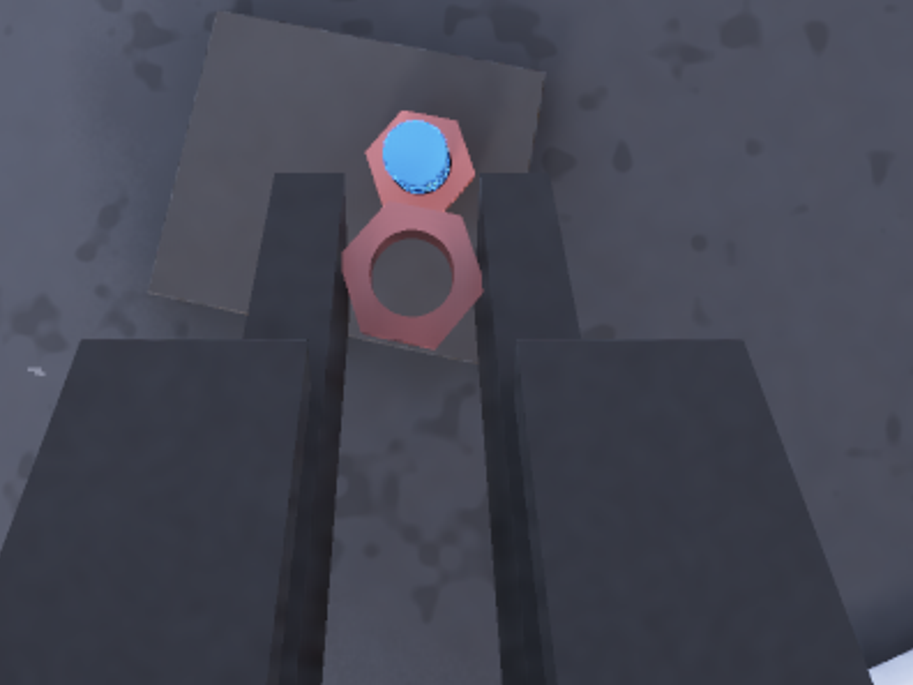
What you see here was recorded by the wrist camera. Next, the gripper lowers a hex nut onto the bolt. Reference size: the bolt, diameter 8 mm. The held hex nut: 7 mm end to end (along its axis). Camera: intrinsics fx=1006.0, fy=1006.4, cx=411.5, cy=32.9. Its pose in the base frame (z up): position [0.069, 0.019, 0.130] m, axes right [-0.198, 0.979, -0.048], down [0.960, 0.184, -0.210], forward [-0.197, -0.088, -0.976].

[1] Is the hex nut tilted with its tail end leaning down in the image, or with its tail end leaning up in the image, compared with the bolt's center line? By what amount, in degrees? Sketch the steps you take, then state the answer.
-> Leading end at (411, 279)
10 mm back along its center line: (411, 269)
If it were straight, that would be at (406, 282)
The difference has a component of 12.8 px up in the image
At about 10.89 px/mm, that's 12.8 / 10.89 = 1.2 mm
Its tail end leans asin(1.2 / 10) = 7° that way, so its leading end points down in the image
Answer: up, 7°

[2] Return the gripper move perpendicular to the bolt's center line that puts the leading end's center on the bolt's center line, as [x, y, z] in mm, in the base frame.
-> [-13.9, -3.0, 0.0]

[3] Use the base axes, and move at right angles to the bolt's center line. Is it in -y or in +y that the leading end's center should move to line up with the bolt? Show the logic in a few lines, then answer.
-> Move right ≈ -0.2 mm, along [-0.20, 0.98, 0.00]
Move down in the image ≈ -14.2 mm, along [0.98, 0.20, 0.00]
y: -0.2 × 0.98 + -14.2 × 0.2 = -3.0 mm
Answer: -y

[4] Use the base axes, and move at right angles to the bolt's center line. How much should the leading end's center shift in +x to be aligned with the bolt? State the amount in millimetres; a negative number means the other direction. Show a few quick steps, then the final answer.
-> Move right ≈ -0.2 mm, along [-0.20, 0.98, 0.00]
Move down in the image ≈ -14.2 mm, along [0.98, 0.20, 0.00]
x: -0.2 × -0.2 + -14.2 × 0.98 = -13.9 mm
Answer: -13.9

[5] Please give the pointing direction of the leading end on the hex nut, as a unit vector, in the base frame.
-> [0.12, -0.02, -0.99]

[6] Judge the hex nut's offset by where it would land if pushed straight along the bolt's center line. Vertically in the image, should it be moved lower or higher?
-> Higher

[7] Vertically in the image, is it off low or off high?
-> Low
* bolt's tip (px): (415, 152)

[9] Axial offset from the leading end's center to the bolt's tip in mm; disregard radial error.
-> Can't tell exactly when looking along the axis: probably 8 to 21 mm. A look from the side would settle it.
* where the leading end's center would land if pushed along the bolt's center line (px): (416, 276)
